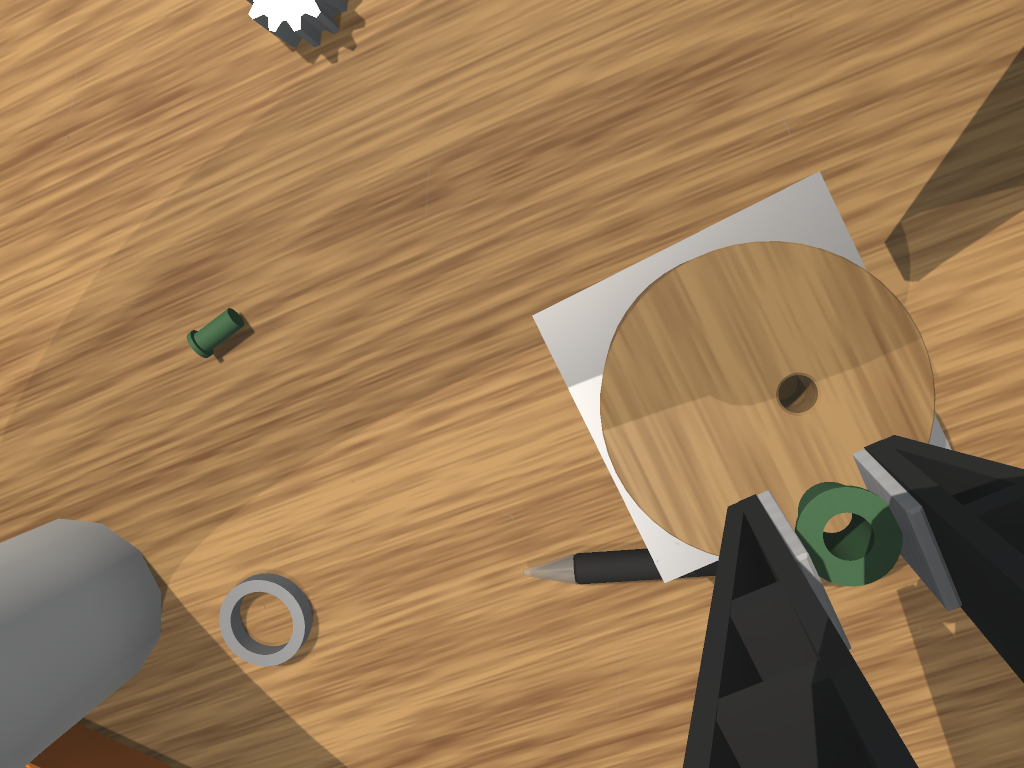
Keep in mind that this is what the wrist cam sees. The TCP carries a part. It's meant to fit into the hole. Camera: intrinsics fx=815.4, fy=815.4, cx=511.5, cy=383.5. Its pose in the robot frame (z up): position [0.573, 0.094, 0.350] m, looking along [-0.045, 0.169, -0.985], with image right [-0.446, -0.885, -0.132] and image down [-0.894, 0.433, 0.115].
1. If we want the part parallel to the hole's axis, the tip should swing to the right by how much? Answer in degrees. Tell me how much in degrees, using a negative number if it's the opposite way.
-8
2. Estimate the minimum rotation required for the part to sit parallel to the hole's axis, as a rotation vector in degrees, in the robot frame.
[4, -9, 0]
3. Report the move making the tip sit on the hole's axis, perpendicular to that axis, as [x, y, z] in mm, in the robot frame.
[-0.1, -14.4, 0.0]
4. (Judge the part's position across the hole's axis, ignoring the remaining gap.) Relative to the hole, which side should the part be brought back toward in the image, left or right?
Right
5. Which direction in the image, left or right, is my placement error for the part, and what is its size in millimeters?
Left, 13 mm
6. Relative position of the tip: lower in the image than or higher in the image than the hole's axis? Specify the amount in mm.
lower, 6 mm
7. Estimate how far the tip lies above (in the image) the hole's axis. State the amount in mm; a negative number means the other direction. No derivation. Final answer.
-6
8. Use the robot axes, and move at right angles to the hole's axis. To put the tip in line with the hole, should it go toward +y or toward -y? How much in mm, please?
-y, 14 mm
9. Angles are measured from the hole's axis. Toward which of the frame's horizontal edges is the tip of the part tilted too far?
Toward the bottom edge
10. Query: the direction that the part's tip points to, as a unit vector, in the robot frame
[-0.16, -0.07, -0.98]
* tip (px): x=830, y=512
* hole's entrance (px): x=798, y=394
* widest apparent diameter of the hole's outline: 40 px
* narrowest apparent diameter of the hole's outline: 38 px
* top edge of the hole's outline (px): x=799, y=375
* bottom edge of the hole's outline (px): x=797, y=413
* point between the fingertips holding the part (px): x=828, y=514
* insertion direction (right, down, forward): [0.13, -0.12, 0.98]
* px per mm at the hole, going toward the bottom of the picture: 4.1
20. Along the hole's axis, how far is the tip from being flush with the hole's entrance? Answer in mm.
Unclear when looking along the axis: about 70 to 92 mm. A look from the side would settle it.
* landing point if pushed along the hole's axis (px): x=743, y=419
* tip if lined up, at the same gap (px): x=928, y=471
